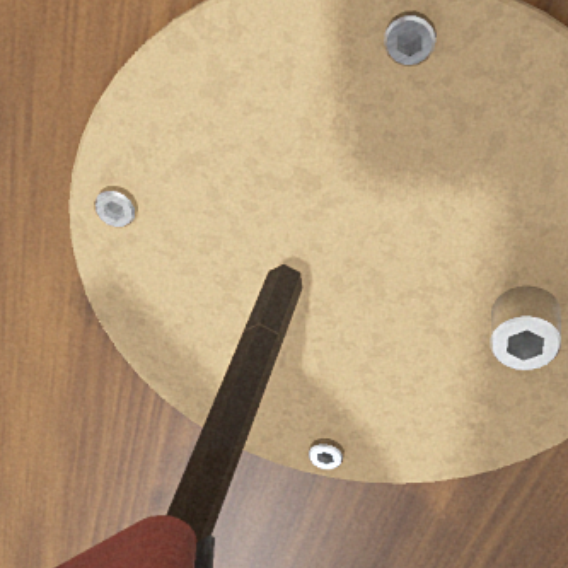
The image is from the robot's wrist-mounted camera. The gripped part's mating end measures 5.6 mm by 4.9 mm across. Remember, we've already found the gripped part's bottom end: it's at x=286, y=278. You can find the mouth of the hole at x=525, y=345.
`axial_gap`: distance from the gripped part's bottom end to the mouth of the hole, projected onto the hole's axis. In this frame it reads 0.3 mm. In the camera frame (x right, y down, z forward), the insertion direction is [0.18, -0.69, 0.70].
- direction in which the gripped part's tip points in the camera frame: [0.23, -0.67, 0.70]
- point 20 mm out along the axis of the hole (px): x=524, y=442
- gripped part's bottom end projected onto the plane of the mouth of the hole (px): x=286, y=277
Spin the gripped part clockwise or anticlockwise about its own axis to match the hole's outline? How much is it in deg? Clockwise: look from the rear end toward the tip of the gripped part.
clockwise, 1 deg
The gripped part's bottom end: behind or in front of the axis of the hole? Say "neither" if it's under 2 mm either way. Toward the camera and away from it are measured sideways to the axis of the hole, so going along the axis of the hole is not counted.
in front
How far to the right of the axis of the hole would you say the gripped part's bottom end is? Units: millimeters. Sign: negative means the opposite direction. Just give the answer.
-36.0
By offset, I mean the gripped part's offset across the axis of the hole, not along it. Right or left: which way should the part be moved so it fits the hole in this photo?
right
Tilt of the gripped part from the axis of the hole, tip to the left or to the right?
right
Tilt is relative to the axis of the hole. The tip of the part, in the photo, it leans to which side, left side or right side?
right
